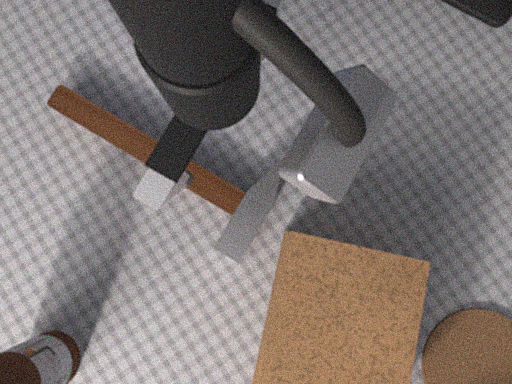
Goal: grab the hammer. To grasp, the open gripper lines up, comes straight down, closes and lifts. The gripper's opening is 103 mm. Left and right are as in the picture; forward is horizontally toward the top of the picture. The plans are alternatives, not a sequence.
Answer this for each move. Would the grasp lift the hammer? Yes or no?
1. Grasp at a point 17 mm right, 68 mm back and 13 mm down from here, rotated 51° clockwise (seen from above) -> No
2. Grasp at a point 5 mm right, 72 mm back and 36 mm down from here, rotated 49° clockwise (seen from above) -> Yes
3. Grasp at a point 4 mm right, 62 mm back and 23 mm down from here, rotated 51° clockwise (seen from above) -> Yes
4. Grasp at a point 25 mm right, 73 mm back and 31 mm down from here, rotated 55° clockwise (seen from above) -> Yes
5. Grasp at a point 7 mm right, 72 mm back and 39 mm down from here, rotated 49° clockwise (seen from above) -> Yes
